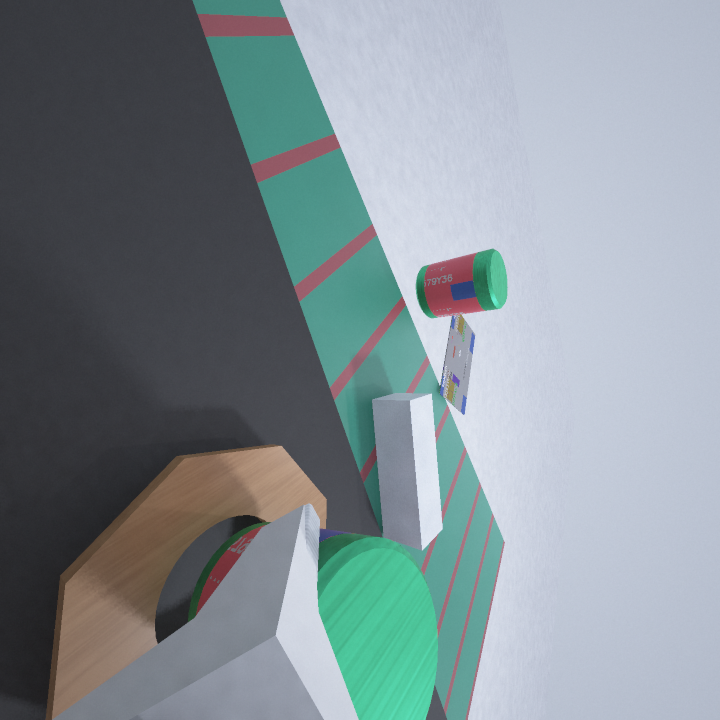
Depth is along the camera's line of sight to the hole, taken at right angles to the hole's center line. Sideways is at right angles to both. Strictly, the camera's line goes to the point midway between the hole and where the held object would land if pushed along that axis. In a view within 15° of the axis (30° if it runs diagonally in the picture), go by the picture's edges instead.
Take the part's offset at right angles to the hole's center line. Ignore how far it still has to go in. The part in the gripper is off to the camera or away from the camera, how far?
Away from the camera, 1.8 mm.
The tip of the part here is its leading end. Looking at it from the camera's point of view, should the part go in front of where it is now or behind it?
front
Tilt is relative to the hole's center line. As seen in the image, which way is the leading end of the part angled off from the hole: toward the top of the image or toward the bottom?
bottom
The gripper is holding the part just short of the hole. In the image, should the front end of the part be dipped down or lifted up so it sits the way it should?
up
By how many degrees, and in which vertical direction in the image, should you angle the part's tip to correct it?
2.2° up
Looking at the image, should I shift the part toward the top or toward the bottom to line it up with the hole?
Shift it toward the bottom of the image.
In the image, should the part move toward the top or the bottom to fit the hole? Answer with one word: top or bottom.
bottom
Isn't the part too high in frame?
Yes
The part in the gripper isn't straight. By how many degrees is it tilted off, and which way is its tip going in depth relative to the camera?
15.6°, tip away from the camera
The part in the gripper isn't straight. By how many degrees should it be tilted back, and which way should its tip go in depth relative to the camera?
15.6°, tip toward the camera
